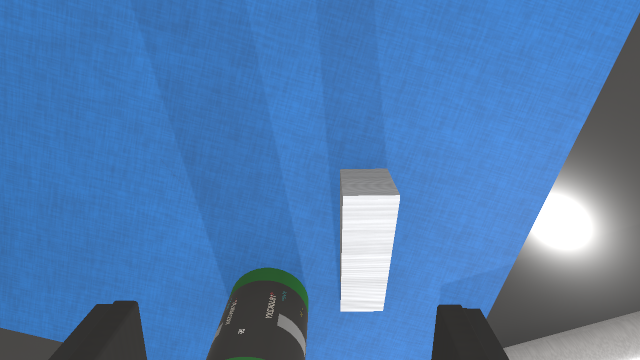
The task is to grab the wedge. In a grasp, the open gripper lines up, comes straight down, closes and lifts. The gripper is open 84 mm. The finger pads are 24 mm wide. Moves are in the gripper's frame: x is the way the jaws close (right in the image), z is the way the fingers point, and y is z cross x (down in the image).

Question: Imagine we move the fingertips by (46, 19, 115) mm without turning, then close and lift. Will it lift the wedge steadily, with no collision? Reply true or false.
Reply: true
